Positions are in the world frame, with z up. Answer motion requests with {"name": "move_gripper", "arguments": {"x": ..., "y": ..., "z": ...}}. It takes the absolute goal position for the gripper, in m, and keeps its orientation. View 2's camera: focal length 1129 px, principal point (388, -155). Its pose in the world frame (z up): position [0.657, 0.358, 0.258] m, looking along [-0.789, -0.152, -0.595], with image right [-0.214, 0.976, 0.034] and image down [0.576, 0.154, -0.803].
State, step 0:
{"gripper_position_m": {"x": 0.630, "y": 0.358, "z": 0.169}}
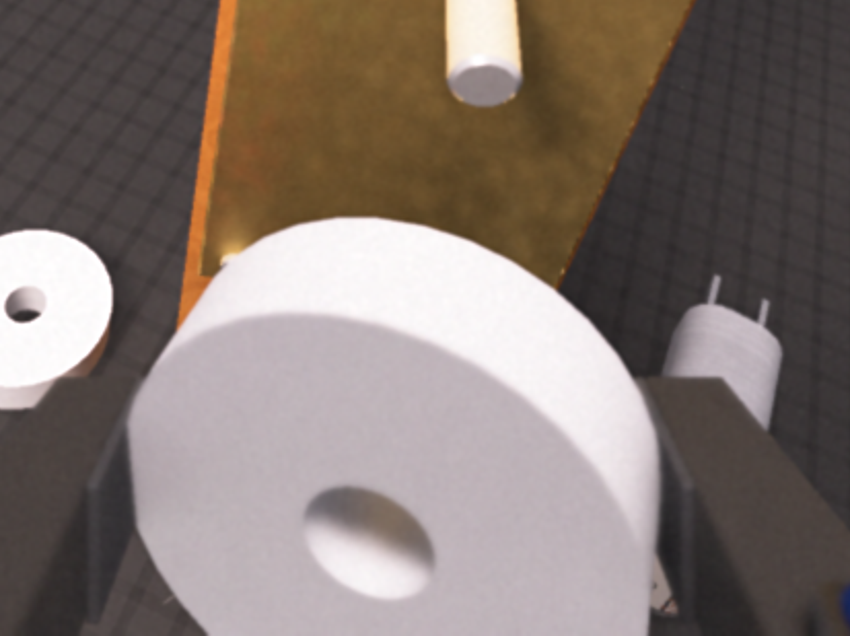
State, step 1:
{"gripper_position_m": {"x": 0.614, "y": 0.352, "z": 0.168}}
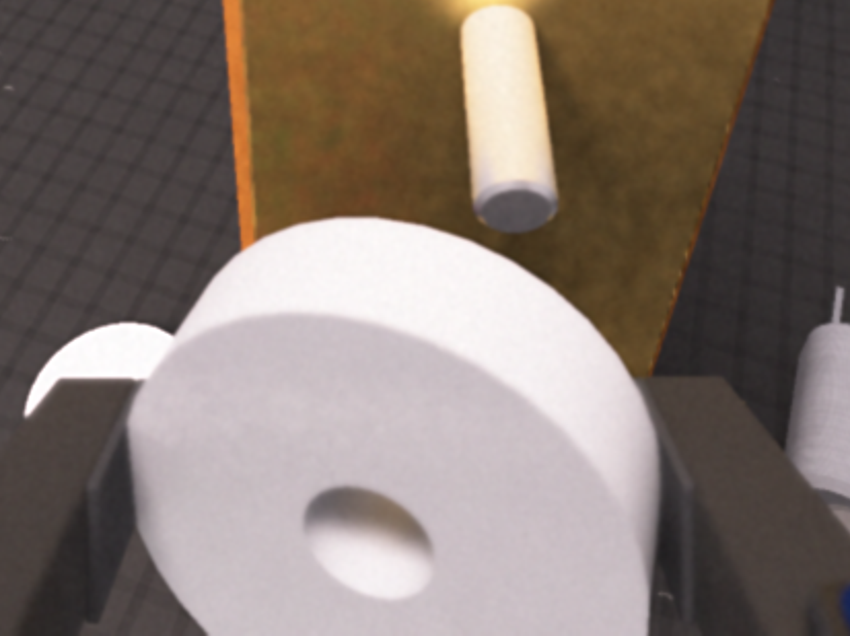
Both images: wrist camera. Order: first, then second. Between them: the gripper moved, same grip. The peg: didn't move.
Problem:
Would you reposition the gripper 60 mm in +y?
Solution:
{"name": "move_gripper", "arguments": {"x": 0.614, "y": 0.412, "z": 0.168}}

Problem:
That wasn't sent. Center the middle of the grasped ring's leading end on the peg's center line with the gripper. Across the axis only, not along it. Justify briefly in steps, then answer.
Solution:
Now at {"x": 0.614, "y": 0.352, "z": 0.168}
Move by {"x": -0.002, "y": 0.010, "z": 0.000}
x: 0.614 - 0.002 = 0.612
y: 0.352 + 0.010 = 0.362
z: 0.168 + 0.000 = 0.168
Answer: {"name": "move_gripper", "arguments": {"x": 0.612, "y": 0.362, "z": 0.168}}

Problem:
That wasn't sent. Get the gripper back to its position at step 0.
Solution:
{"name": "move_gripper", "arguments": {"x": 0.630, "y": 0.358, "z": 0.169}}
